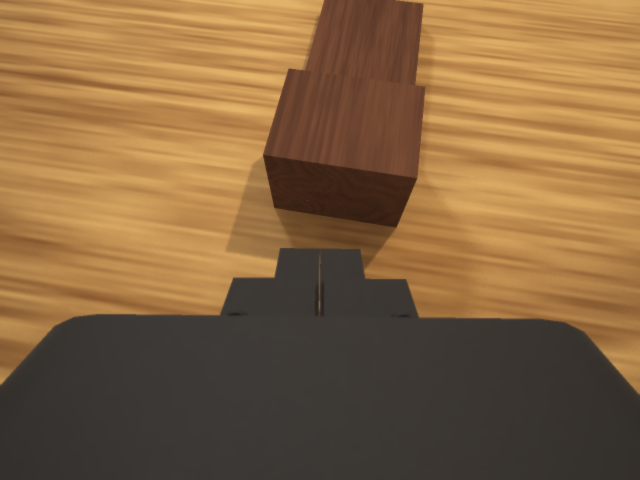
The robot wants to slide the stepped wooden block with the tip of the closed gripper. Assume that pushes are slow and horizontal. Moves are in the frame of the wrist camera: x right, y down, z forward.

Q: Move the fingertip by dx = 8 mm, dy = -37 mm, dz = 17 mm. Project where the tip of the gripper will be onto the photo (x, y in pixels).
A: [340, 166]

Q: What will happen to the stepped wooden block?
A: It slides along with almost no turn.
